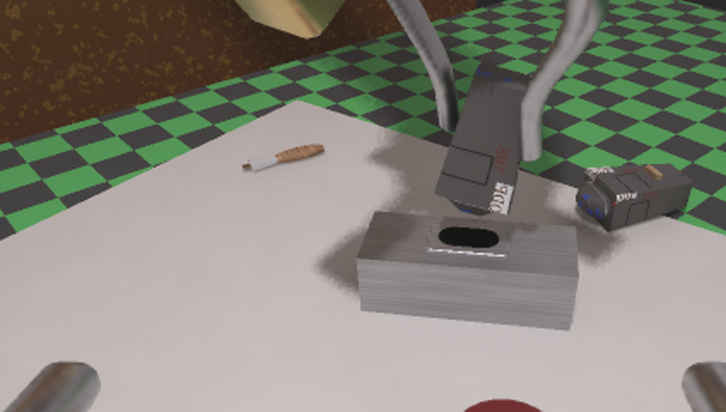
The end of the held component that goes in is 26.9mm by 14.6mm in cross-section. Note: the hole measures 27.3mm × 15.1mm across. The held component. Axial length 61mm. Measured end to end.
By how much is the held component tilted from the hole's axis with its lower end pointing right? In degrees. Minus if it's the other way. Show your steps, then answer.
Lower end at [470, 209]
50 mm back along its center line: [498, 103]
If it were straight, that would be at [475, 99]
The difference has a component of 23.3 px right
At about 2.6 px/mm, that's 23.3 / 2.6 = 9.0 mm
Its tail end leans asin(9.0 / 50) = 10° that way, so its lower end points left
Answer: -10
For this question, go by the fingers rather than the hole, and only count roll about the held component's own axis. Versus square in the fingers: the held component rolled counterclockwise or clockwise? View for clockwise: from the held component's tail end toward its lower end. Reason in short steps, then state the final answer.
Across its lower end, its midline runs from [456, 205] to [485, 213]
Square in the fingers, that would run from [459, 201] to [482, 216]
So it's rolled about 30° counterclockwise
Answer: Counterclockwise
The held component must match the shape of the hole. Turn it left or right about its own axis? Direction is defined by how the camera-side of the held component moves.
Right
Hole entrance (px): [468, 237]
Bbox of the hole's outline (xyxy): [438, 226, 499, 248]
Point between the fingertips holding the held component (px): [489, 141]
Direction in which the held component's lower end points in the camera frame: [-0.18, 0.76, 0.62]
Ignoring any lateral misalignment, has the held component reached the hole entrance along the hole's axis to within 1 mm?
No
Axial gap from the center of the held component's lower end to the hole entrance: 14.5 mm
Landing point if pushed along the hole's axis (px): [469, 236]
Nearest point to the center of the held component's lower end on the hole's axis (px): [469, 209]
